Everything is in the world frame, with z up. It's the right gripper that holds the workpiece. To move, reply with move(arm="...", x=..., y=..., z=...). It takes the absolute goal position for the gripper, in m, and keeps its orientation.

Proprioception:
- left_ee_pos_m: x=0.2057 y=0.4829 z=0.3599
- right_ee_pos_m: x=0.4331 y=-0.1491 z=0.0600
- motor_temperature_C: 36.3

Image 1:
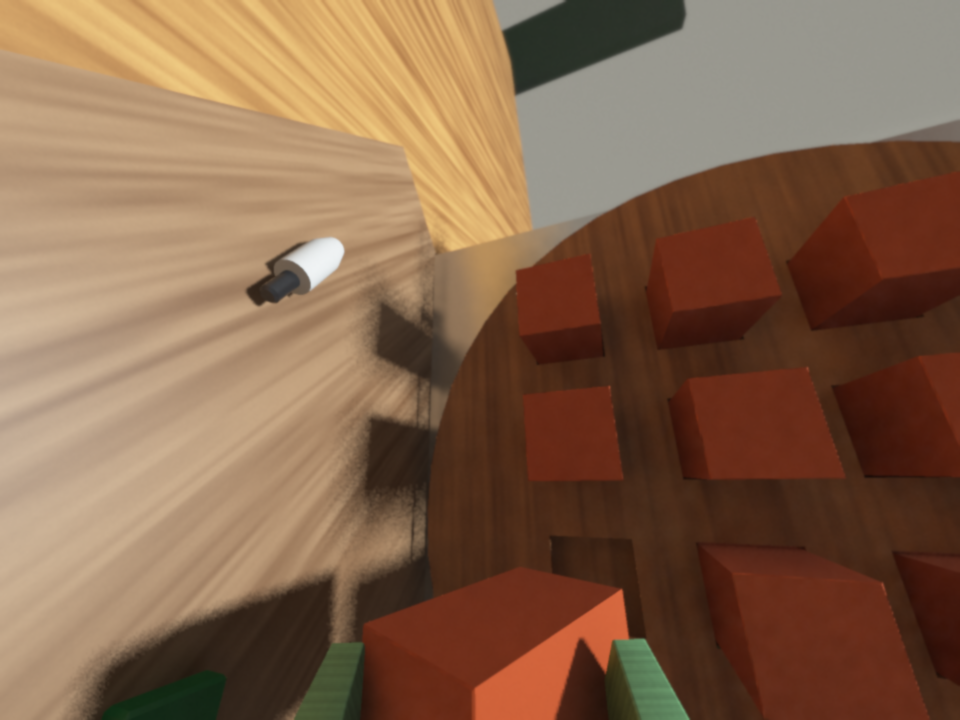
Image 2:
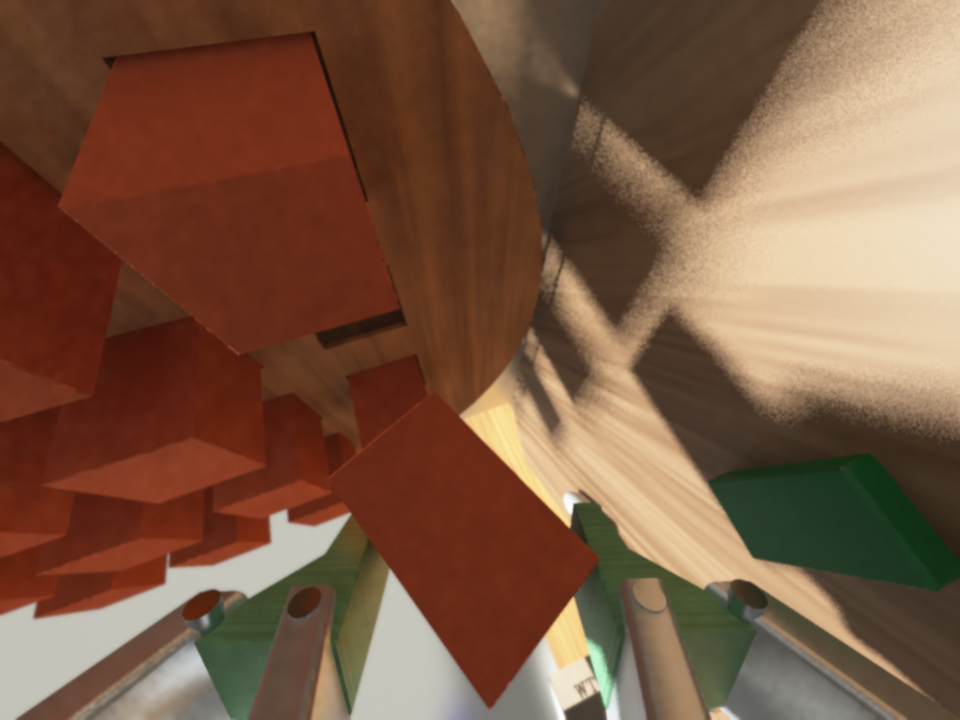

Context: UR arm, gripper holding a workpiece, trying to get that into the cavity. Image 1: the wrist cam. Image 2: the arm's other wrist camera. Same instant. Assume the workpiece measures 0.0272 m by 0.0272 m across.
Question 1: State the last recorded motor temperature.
36.3 C
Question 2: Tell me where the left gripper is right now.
x=0.2057 y=0.4829 z=0.3599
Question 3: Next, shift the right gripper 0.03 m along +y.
move(arm="right", x=0.4331, y=-0.1191, z=0.0600)
